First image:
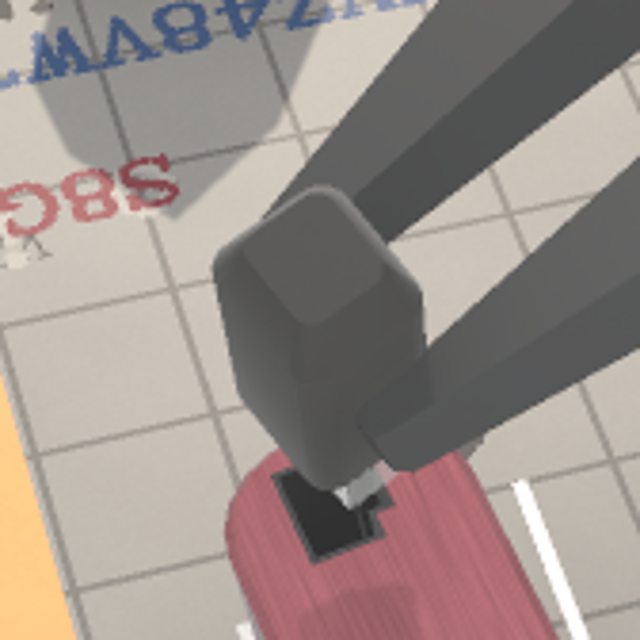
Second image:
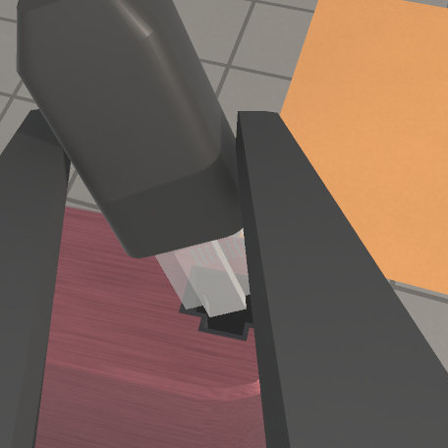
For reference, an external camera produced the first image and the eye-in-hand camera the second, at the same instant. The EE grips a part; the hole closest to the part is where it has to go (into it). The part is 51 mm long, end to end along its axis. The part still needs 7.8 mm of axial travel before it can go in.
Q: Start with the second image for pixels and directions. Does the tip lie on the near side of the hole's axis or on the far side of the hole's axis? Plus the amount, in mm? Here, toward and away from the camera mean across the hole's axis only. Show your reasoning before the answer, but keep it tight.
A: The second image: tip at (226,281), hole at (231,297)
The first image: tip at (341,450), hole at (328,505)
Let g be the gap along the axis, d the offset away from the second image's camera, and s the offset to the right in the second image
s ≈ -0.7 mm
In the second image it looks 2.1 mm out along the axis: 0.57 g + 0.82 d = 2.1
In the first image it looks 5.1 mm out along the axis: 0.63 g - 0.24 d + 0.74 s = 5.1
Solving: g = 7.8 mm, d = -2.9 mm
So: 2.9 mm to the near side
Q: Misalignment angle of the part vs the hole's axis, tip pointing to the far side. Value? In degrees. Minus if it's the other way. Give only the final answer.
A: -4
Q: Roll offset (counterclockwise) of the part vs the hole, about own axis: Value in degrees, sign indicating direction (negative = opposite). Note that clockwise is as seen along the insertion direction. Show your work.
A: Across its tip, its midline runs from (186,291) to (268,271)
Matched to the hole, that would run from (187,282) to (267,280)
So it's rolled about 15° counterclockwise
So: 15
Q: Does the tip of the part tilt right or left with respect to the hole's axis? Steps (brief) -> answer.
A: Tip at (226,281)
30 mm back along its center line: (142,120)
If it were straight, that would be at (229,123)
The difference has a component of 88.5 px left
At about 8.69 px/mm, that's 88.5 / 8.69 = 10.2 mm
Its tail end leans asin(10.2 / 30) = 20° that way, so its tip points right
So: right
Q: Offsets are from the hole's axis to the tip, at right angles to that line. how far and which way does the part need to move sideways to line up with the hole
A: 0.7 mm right
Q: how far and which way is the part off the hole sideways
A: 0.7 mm left
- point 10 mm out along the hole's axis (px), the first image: (310,446)
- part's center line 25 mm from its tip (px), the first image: (328,362)
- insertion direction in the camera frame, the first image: [0.06, 0.60, 0.79]
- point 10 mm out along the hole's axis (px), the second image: (232,254)
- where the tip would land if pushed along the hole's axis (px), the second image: (226,314)
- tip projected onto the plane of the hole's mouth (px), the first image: (354,496)
